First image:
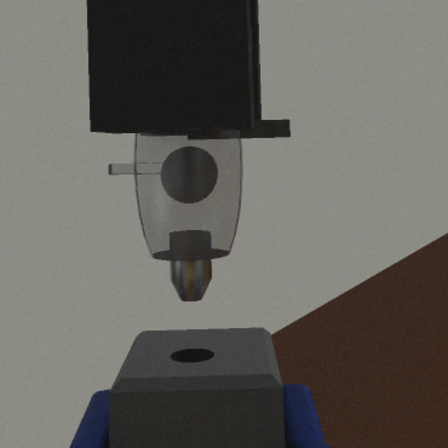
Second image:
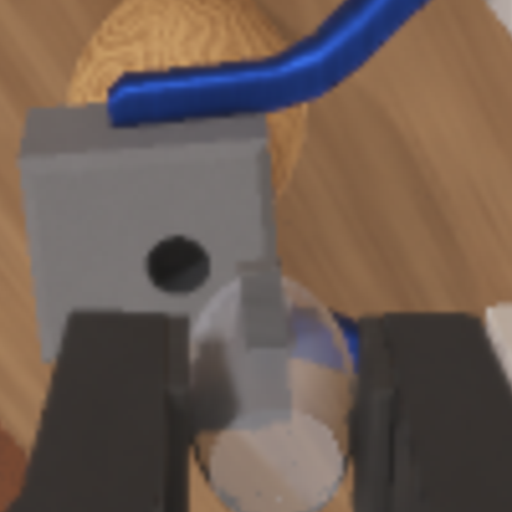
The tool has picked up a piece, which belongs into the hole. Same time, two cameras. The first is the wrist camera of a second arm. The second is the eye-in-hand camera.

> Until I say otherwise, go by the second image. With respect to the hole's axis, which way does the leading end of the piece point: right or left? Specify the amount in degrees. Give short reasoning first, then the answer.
Leading end at (261, 298)
30 mm back along its center line: (274, 452)
If it were straight, that would be at (274, 452)
The difference has a component of 0.1 px right
At about 11.7 px/mm, that's 0.1 / 11.7 = 0.0 mm
Its rear end leans asin(0.0 / 30) = 0° that way
Final answer: 0 degrees

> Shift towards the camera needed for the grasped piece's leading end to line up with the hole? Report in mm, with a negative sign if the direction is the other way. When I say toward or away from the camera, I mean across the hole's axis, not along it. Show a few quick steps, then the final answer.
The second image: leading end at (261, 298), hole at (178, 265)
The first image: leading end at (191, 299), hole at (192, 355)
Let g be the gap along the axis, d the offset away from the second image's camera, and s the offset to the right in the second image
s ≈ 8.4 mm
In the second image it looks 3.2 mm out along the axis: 0.42 g + 0.91 d - 0.04 s = 3.2
In the first image it looks 7.4 mm out along the axis: 0.96 g + 0.03 d - 0.29 s = 7.4
Solving: g = 10.3 mm, d = -0.9 mm
Final answer: -0.9
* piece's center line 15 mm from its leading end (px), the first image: (189, 192)
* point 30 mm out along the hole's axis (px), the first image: (188, 158)
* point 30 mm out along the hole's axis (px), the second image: (177, 406)
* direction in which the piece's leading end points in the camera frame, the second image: [0.01, -0.32, 0.95]
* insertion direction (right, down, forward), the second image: [0.01, -0.32, 0.95]
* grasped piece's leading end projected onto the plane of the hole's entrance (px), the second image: (257, 254)
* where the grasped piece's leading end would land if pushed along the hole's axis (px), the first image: (193, 374)
